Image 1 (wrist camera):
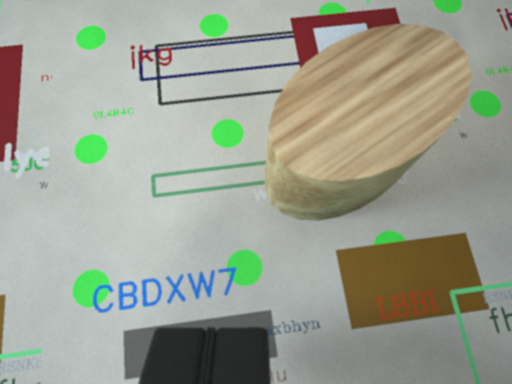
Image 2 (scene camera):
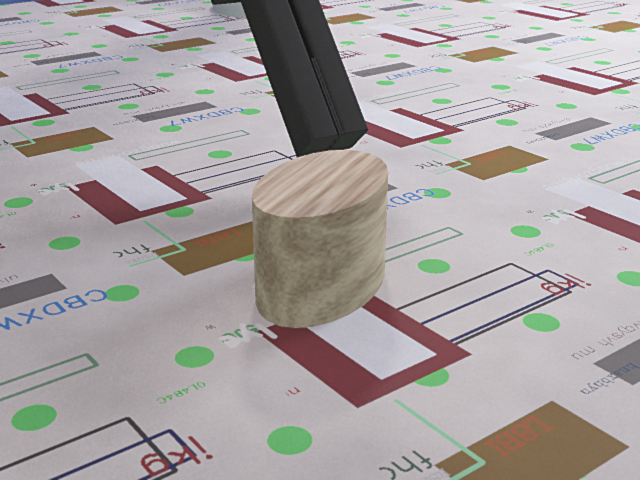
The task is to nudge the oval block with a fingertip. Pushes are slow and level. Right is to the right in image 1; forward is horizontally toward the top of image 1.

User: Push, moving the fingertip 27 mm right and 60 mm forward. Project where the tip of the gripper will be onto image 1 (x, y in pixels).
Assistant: (302, 152)

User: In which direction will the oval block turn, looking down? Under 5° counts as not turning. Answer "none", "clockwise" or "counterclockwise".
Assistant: clockwise

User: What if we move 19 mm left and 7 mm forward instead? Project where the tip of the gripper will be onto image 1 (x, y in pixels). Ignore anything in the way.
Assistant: (145, 328)

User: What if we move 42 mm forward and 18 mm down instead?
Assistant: (221, 221)
